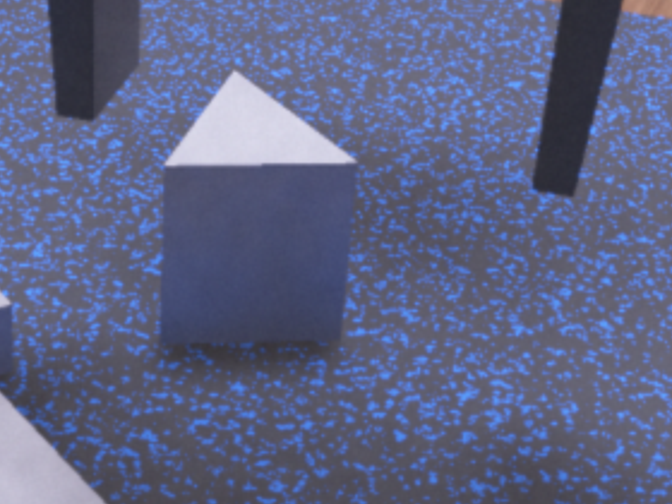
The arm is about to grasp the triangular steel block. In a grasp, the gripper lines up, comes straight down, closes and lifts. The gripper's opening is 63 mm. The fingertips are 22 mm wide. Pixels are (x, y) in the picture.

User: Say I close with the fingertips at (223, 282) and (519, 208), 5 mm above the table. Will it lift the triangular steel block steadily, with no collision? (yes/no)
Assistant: no
